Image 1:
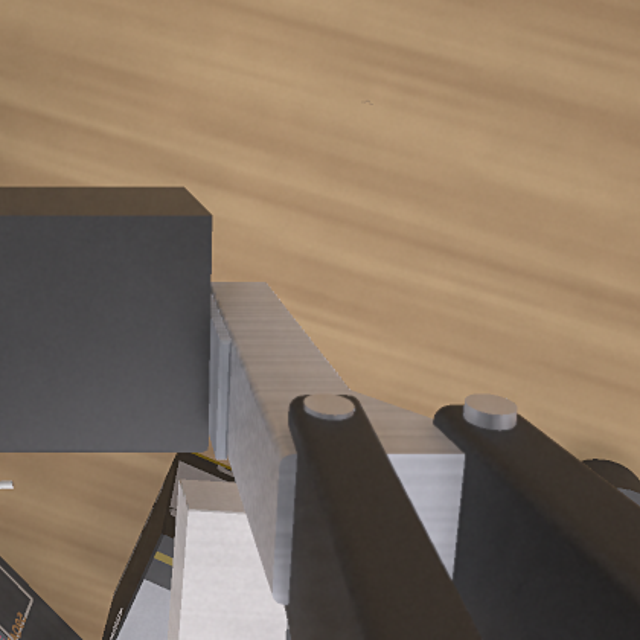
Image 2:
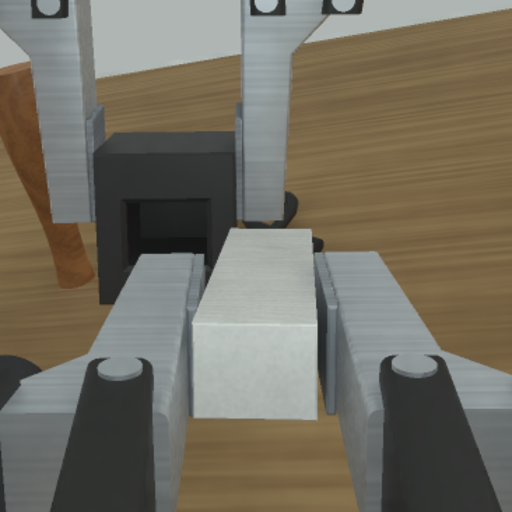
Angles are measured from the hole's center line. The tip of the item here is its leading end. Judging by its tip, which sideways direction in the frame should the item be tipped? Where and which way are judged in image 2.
Left
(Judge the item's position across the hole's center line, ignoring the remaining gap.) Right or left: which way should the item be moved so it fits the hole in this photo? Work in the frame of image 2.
left
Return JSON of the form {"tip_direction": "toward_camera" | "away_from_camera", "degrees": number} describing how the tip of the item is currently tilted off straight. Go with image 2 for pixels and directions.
{"tip_direction": "away_from_camera", "degrees": 3}
